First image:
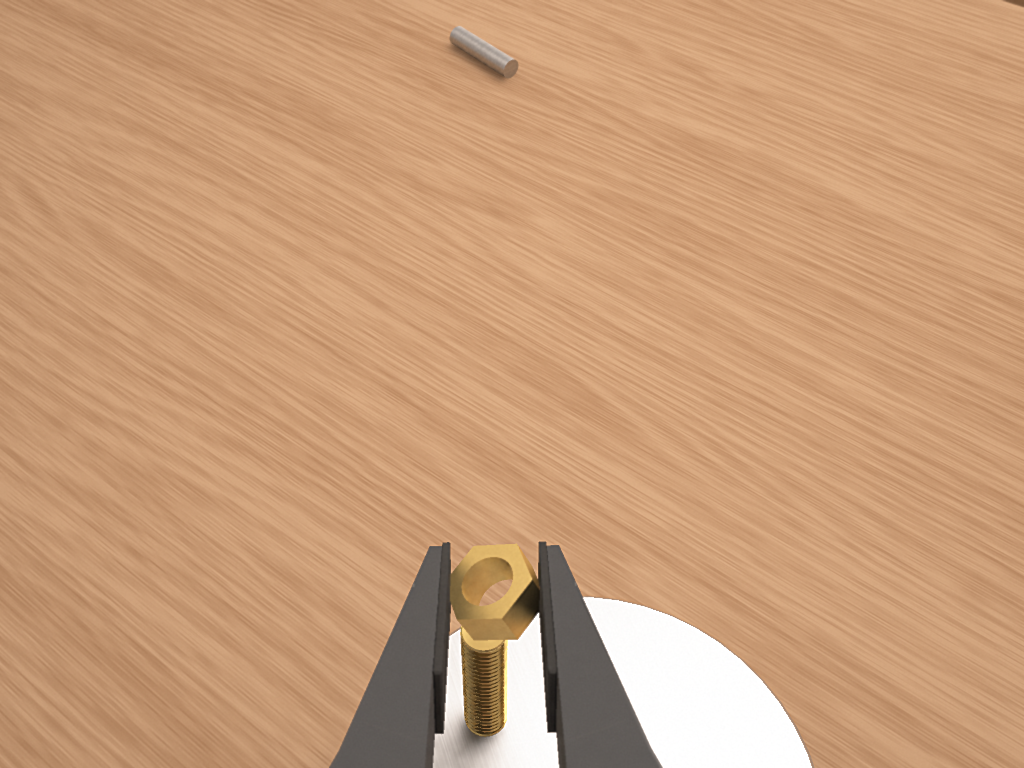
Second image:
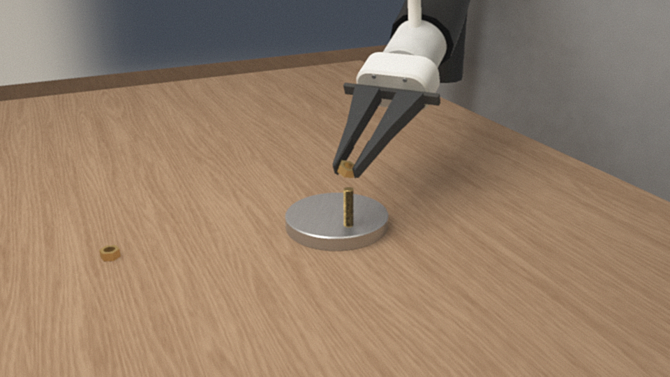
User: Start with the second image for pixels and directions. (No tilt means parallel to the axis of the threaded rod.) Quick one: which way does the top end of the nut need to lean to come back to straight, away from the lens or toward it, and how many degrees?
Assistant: Away from the lens, 10°
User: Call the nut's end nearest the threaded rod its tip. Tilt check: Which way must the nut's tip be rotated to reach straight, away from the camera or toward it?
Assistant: The tip must be rotated 10° toward the camera.
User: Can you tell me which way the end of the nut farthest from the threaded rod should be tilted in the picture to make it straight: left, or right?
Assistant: Left
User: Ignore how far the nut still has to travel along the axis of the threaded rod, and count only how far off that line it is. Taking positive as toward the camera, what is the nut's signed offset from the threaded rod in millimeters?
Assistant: -4.2 mm
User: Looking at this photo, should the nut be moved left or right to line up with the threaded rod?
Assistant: It should be moved right.
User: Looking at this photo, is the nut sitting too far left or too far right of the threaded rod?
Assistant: It's sitting too far left.
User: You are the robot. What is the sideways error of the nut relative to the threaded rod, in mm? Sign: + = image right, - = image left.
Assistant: -2.4 mm
